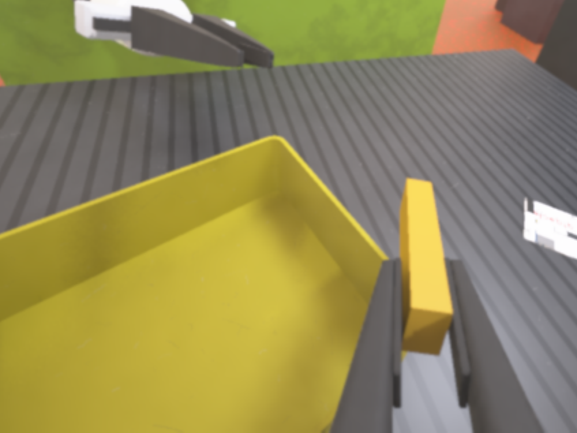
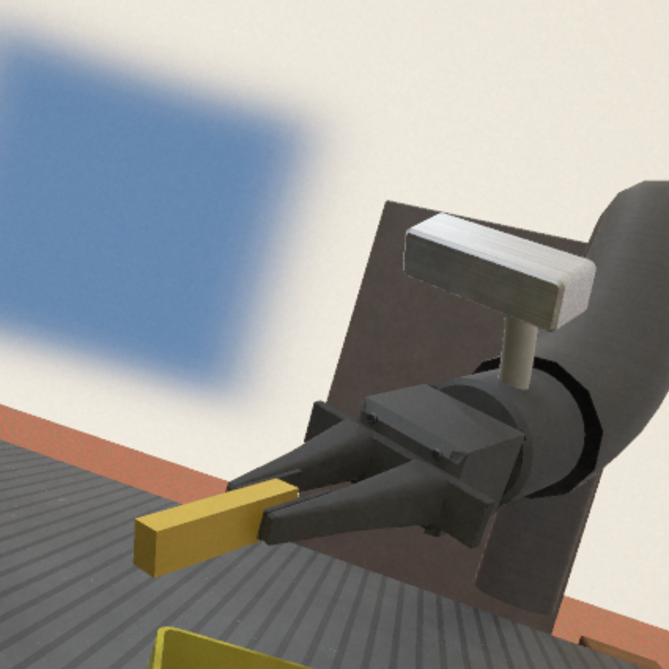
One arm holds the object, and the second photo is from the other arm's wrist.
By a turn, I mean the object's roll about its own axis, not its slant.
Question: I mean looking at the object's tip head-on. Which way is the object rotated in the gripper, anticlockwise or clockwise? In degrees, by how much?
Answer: anticlockwise, 11°
